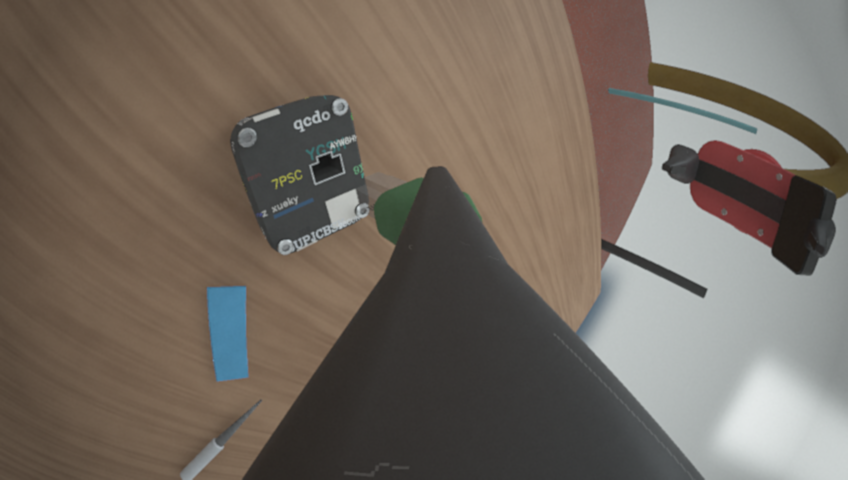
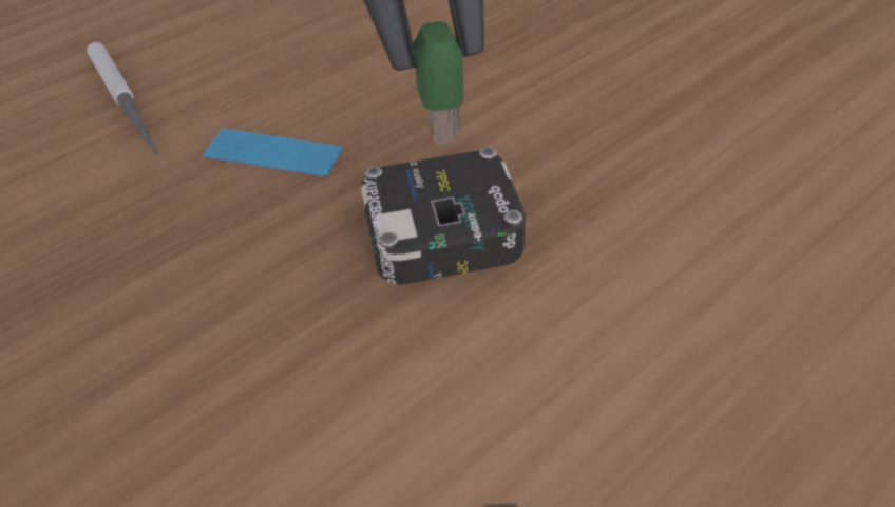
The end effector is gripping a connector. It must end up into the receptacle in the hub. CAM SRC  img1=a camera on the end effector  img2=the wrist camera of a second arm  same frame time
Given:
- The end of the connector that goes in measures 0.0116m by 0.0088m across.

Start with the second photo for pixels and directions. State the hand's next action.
It's lined up and straight, so slide it straight in.

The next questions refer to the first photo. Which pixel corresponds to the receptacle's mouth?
[327, 169]

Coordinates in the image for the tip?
[374, 191]

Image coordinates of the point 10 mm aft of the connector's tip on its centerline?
[393, 201]

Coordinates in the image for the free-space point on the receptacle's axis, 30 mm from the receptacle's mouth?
[365, 187]

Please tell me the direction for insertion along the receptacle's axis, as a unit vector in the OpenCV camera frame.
[-0.63, -0.37, 0.69]

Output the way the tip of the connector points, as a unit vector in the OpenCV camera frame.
[-0.63, -0.37, 0.69]

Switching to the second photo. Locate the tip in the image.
[441, 132]

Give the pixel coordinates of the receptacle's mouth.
[446, 211]

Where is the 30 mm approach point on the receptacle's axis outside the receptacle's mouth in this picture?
[442, 145]

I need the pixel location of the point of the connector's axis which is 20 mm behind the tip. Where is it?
[439, 79]

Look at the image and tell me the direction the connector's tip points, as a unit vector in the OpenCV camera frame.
[0.03, 0.67, 0.74]

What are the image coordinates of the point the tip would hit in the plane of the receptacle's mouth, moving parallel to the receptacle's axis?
[446, 211]

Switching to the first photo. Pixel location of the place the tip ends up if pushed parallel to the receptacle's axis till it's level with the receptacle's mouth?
[328, 168]
